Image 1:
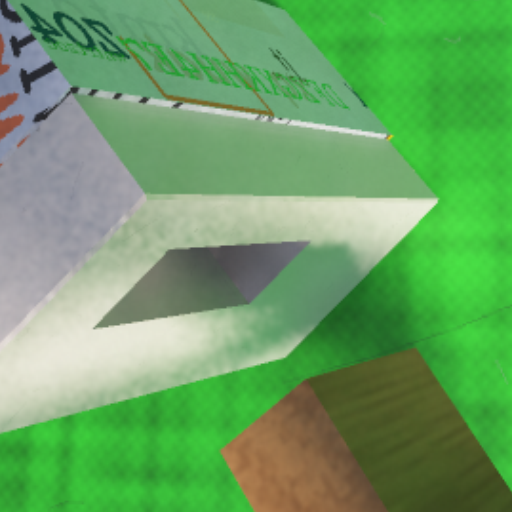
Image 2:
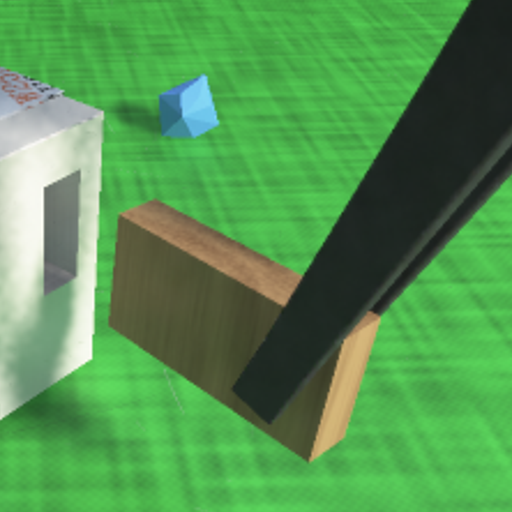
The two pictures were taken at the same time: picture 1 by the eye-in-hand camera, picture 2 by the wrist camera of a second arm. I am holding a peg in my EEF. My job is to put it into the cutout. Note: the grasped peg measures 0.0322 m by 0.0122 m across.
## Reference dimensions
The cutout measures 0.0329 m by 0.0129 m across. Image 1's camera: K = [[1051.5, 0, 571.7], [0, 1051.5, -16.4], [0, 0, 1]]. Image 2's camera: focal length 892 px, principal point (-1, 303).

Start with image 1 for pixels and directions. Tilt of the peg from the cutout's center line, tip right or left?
Right
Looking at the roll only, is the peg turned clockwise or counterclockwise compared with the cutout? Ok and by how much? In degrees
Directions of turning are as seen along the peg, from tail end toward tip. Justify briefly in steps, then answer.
Across its tip, its midline runs from (291, 424) to (367, 361)
Matched to the cutout, that would run from (292, 424) to (366, 361)
So it's rolled about 2° clockwise
=> Clockwise, 2°
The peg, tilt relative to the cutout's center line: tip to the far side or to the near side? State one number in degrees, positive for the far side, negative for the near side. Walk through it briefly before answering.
If it were straight, the peg would be seen about 79° from end-on
It's seen about 81° from end-on
Its tail end leans 81 - 79 = 2° to the far side, so its tip points to the near side
=> -2
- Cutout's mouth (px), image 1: (214, 279)
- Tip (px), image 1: (329, 392)
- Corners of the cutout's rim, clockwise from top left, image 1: (169, 249), (311, 240), (249, 304), (91, 329)
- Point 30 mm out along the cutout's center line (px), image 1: (356, 472)
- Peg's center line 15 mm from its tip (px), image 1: (397, 502)
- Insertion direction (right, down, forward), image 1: [-0.67, -0.67, 0.32]
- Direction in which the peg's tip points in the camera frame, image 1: [-0.61, -0.73, 0.32]
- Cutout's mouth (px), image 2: (61, 234)
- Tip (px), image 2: (131, 264)
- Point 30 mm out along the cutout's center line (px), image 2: (153, 282)
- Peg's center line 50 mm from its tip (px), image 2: (300, 366)
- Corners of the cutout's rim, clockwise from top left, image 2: (44, 186), (80, 169), (77, 277), (43, 296)
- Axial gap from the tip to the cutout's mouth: 20.8 mm
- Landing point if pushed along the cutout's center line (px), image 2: (69, 232)
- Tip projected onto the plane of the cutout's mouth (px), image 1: (232, 263)
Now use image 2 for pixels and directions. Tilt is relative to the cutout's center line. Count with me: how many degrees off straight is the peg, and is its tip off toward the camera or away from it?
4 degrees, away from the camera.
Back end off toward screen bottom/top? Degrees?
Toward screen bottom, 3°
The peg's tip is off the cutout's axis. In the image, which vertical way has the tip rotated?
Up
